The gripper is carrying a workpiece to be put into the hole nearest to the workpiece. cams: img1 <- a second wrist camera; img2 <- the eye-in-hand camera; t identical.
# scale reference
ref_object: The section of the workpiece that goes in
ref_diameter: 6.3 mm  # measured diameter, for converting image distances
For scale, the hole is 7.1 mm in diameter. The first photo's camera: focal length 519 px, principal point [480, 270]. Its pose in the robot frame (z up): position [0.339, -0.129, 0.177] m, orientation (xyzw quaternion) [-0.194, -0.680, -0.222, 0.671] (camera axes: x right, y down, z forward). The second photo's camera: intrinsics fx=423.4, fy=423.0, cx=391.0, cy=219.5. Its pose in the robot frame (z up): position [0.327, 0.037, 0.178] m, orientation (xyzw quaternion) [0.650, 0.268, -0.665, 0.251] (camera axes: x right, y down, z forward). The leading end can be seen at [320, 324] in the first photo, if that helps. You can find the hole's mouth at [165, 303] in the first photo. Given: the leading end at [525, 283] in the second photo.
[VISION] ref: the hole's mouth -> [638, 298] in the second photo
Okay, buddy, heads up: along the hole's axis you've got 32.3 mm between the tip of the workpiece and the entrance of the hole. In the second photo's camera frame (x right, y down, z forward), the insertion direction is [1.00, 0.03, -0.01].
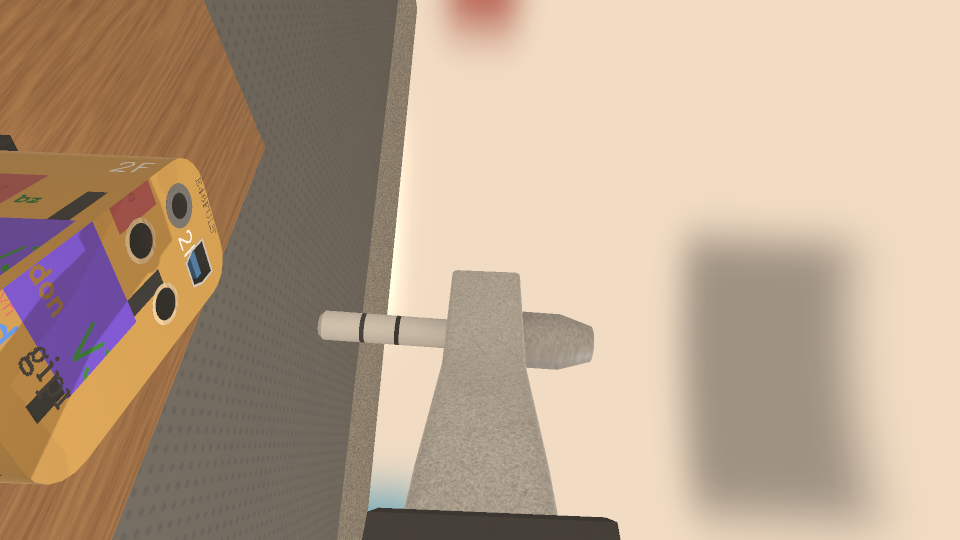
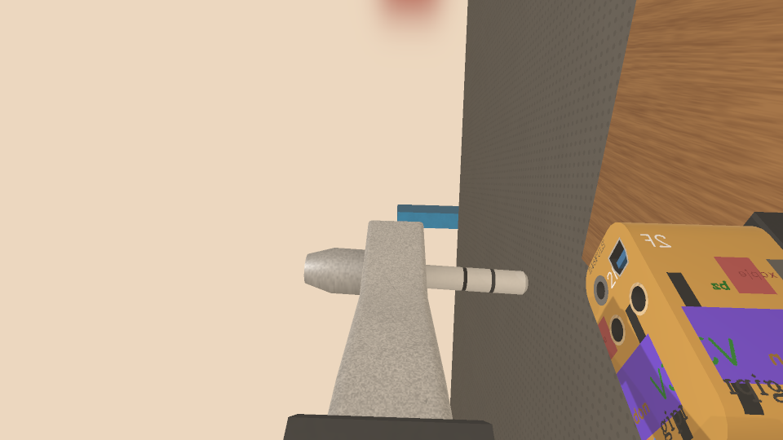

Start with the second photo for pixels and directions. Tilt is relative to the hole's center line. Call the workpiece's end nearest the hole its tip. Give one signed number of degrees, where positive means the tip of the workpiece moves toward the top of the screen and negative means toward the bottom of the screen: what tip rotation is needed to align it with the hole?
2

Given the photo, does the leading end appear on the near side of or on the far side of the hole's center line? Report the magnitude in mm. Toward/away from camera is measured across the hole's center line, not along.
near side, 3 mm

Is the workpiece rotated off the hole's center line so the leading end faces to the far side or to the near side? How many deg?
far side, 2°

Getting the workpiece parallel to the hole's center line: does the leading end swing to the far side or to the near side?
near side

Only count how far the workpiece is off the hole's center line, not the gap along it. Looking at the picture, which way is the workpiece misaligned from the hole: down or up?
Up

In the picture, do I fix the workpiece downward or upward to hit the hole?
Fix it downward in the picture.
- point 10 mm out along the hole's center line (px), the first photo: [212, 305]
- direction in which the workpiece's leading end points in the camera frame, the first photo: [-1.00, -0.08, -0.03]
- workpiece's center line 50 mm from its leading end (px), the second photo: [341, 270]
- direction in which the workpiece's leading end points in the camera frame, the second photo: [1.00, 0.07, 0.02]
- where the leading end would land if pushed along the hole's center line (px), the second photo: [644, 286]
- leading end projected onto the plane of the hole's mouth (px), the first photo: [173, 318]
